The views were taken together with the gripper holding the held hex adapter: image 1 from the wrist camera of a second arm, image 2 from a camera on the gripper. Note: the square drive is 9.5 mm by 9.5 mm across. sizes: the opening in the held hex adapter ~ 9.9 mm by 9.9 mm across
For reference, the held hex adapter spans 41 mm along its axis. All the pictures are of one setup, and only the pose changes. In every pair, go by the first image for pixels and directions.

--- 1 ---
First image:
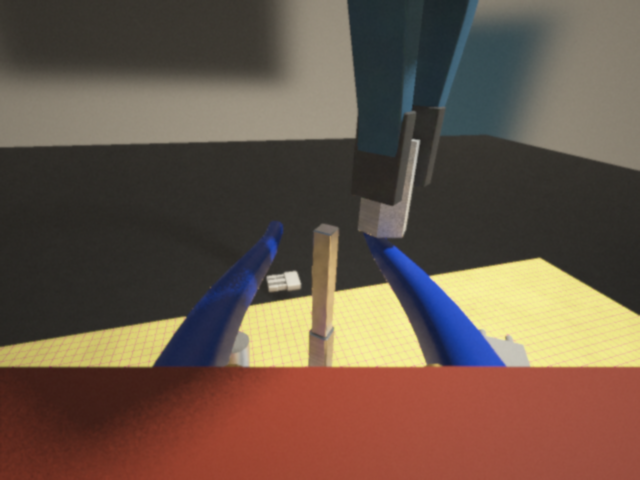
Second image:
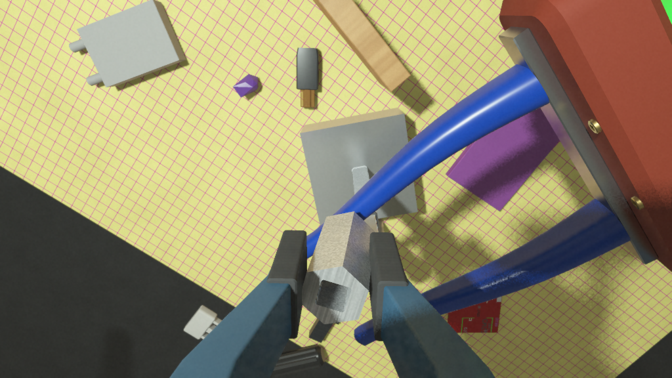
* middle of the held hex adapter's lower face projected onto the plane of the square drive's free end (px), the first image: (381, 232)
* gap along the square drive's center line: 1.6 mm

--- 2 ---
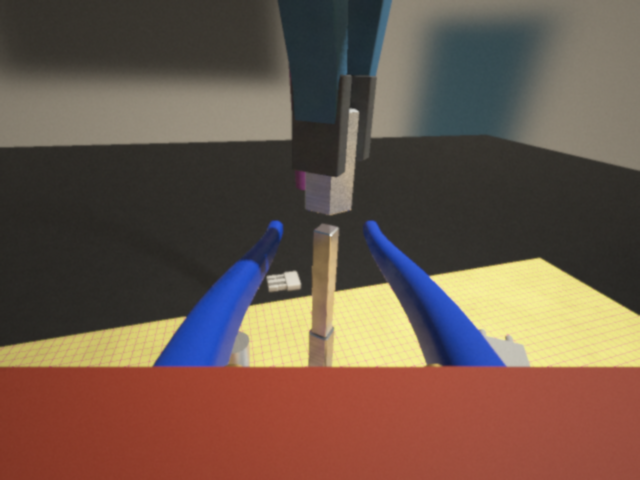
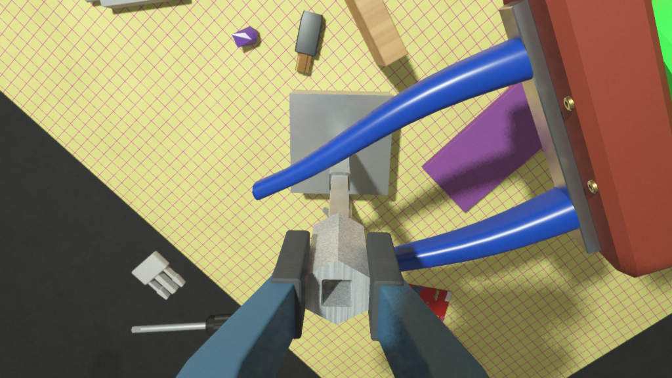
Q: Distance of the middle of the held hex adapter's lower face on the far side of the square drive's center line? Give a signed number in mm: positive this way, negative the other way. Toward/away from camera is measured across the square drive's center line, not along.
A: 0.0
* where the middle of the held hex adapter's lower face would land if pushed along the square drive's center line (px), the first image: (326, 228)
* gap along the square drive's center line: 12.3 mm

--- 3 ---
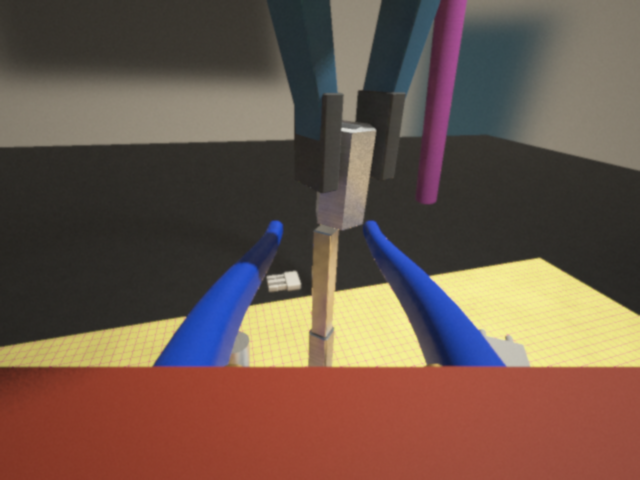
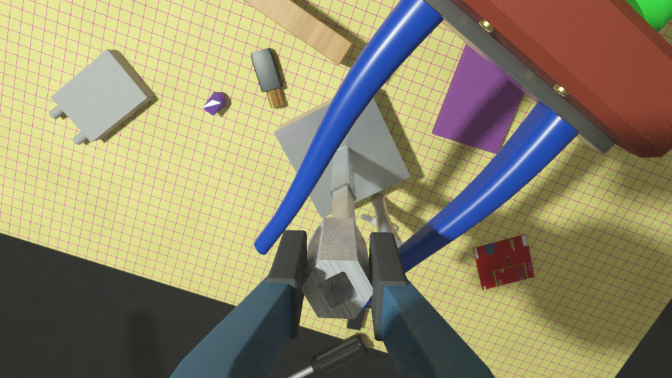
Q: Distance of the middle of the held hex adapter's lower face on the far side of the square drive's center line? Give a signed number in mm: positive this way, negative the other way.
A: -2.4
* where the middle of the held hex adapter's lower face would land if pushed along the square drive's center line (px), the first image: (337, 231)
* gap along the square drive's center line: 7.0 mm

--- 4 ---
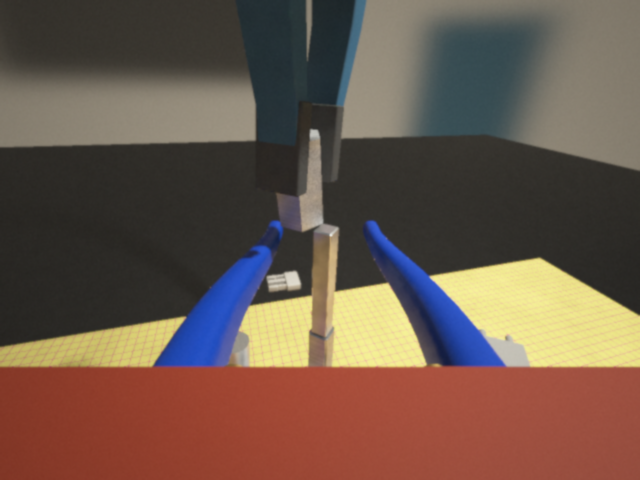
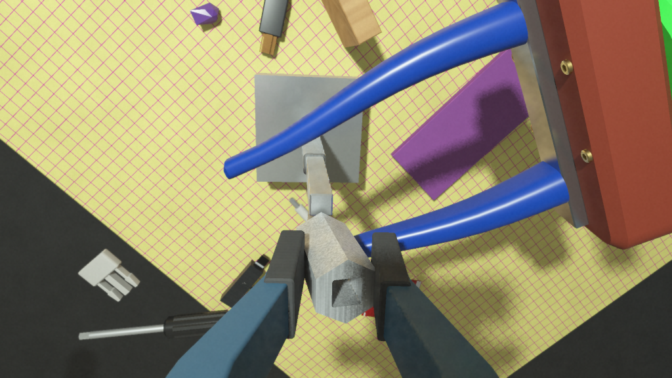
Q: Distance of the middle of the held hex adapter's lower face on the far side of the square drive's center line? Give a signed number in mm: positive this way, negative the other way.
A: 6.1
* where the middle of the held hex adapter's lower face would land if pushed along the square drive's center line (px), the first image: (301, 222)
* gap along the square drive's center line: 2.0 mm
